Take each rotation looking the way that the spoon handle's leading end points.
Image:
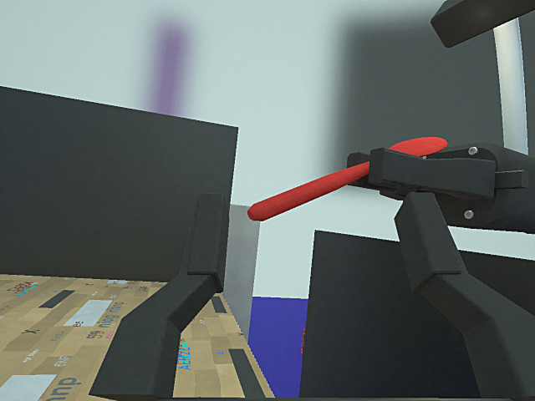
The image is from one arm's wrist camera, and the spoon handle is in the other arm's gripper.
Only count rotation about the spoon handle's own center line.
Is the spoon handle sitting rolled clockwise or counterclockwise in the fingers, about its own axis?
Counterclockwise
